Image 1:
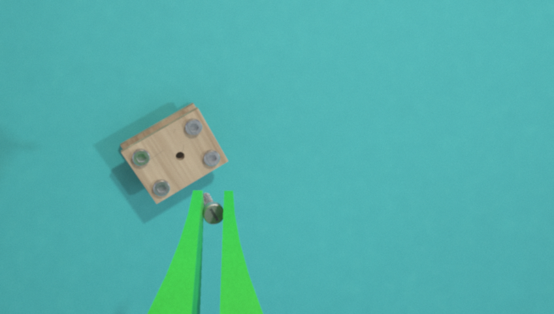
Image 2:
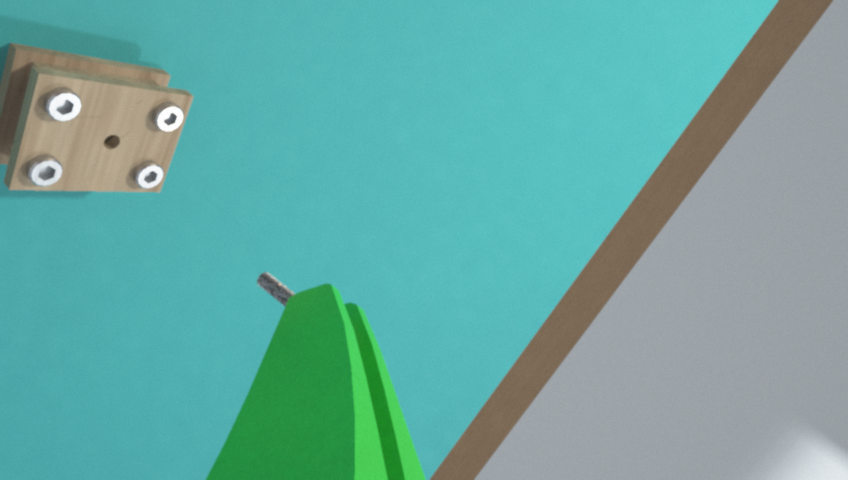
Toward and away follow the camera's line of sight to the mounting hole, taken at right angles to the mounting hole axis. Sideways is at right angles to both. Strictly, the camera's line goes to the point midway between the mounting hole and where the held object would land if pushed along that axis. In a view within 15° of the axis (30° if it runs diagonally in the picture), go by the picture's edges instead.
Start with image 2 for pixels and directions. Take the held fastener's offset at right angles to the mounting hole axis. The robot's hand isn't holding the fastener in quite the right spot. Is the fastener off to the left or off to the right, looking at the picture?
It's off to the right.

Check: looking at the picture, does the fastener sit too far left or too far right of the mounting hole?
Too far right

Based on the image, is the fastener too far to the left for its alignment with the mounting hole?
No

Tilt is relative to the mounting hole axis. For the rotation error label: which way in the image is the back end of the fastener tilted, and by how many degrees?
Right, 6°

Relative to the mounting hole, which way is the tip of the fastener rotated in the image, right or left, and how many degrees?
Left, 6 degrees

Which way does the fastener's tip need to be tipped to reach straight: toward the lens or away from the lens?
Toward the lens, by 5°.
